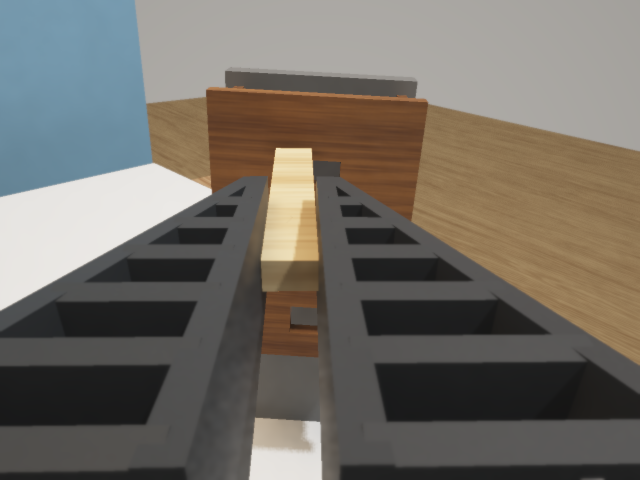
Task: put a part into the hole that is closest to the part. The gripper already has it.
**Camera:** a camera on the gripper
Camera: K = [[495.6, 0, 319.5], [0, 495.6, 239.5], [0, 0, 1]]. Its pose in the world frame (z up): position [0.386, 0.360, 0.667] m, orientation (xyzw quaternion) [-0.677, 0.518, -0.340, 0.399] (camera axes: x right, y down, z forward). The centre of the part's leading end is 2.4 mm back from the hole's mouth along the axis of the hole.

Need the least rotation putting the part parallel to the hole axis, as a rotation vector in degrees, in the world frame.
[0, 2, -4]

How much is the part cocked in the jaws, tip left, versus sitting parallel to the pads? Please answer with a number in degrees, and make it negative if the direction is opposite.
1

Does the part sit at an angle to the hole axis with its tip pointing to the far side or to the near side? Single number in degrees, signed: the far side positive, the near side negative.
-1

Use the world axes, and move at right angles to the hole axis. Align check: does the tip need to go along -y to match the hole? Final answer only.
Yes

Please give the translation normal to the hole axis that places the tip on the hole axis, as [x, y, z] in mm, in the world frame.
[1.4, -7.1, -4.5]

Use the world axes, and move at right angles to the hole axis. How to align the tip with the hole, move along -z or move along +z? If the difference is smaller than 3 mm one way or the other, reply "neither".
-z

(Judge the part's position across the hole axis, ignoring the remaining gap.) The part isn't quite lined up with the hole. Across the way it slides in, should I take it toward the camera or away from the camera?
away

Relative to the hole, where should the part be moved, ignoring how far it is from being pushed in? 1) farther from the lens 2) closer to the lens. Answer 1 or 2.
1

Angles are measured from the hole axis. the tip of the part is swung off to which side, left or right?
left

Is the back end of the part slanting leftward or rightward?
It slants rightward.
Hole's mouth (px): (320, 173)
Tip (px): (293, 159)
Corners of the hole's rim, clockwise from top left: (301, 159), (340, 161), (339, 187), (300, 184)
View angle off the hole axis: 19°
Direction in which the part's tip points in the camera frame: [-0.04, -0.48, 0.88]
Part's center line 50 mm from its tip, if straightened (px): (269, 245)
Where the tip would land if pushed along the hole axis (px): (294, 156)
